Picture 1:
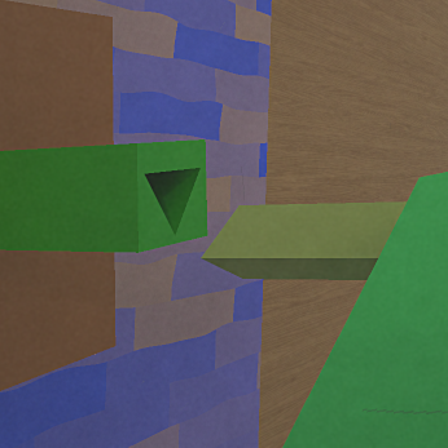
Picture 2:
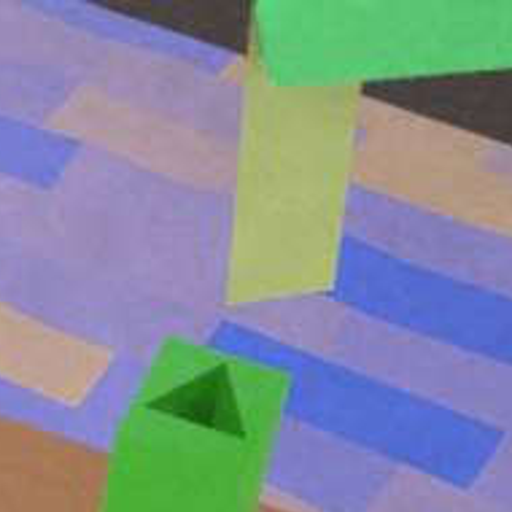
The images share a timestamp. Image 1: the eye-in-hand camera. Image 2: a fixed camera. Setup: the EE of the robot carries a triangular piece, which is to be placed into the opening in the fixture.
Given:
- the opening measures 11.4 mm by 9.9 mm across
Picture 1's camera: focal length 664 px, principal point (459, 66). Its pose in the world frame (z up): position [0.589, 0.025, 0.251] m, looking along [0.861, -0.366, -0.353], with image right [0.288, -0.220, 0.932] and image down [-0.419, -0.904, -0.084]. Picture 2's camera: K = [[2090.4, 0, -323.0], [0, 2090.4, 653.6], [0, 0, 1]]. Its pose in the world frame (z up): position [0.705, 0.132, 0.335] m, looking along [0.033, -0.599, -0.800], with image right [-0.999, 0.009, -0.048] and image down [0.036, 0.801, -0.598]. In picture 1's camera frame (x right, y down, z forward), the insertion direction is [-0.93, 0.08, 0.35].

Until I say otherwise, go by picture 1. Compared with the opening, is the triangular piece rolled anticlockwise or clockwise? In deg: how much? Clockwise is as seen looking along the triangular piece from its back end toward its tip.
Anticlockwise, 33°

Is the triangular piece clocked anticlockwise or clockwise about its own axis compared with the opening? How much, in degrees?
Anticlockwise, 33°

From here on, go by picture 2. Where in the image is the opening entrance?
(204, 402)

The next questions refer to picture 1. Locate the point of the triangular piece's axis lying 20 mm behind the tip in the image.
(358, 246)

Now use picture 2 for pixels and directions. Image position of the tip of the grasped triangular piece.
(271, 277)

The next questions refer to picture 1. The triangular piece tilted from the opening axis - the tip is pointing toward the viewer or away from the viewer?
Toward

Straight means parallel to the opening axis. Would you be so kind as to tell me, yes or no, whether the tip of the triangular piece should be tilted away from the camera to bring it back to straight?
Yes

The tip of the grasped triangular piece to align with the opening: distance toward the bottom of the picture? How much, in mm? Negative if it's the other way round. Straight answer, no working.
-8

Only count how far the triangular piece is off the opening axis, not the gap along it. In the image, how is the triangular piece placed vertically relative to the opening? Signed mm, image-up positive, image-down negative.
-8 mm

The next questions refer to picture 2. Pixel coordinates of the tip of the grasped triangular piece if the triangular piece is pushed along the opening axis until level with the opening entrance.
(251, 361)

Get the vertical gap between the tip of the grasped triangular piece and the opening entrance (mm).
12 mm

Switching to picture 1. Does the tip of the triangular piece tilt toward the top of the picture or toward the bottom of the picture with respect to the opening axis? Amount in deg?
Down, 1°

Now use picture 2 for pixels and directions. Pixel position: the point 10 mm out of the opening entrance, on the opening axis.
(219, 333)

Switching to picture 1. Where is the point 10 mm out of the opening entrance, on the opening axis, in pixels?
(227, 190)

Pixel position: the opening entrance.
(174, 192)

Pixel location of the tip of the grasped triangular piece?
(228, 247)

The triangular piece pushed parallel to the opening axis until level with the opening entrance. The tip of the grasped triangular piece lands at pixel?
(162, 246)

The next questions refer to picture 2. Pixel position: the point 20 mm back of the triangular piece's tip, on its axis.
(288, 114)

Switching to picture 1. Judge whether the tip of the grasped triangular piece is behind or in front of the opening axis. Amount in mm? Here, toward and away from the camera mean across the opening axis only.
In front, 1 mm

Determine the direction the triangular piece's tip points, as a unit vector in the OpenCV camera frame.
[-0.96, 0.07, 0.26]

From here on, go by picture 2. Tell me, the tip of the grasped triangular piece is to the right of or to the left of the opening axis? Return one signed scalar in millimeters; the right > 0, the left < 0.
4

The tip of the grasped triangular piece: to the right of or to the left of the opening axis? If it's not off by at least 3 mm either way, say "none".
Right
